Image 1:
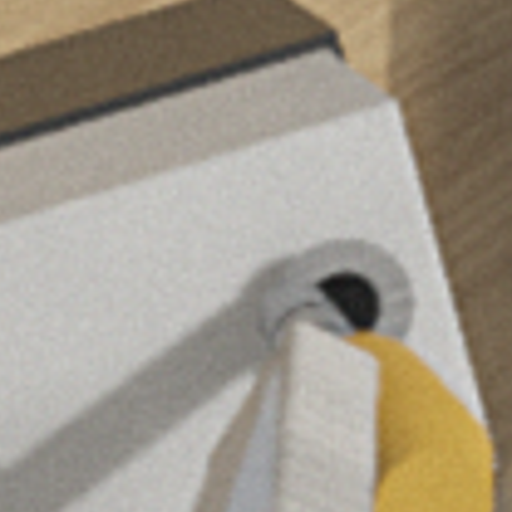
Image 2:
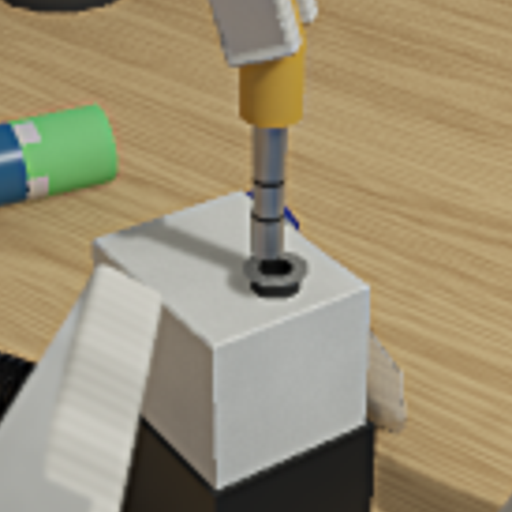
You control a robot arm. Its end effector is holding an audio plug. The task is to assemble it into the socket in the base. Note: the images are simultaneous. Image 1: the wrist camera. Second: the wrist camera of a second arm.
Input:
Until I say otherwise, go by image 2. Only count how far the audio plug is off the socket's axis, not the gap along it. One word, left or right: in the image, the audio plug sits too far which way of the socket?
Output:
left
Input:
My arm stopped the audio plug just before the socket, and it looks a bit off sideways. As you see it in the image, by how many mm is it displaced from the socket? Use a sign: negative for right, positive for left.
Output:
+1.7 mm
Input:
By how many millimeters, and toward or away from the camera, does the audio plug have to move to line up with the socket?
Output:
4.2 mm toward the camera.
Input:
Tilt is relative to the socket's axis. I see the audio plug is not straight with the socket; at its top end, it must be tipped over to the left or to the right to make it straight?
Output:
It must be tipped to the left.
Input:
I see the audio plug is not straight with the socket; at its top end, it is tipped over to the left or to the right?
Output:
It is tipped to the right.
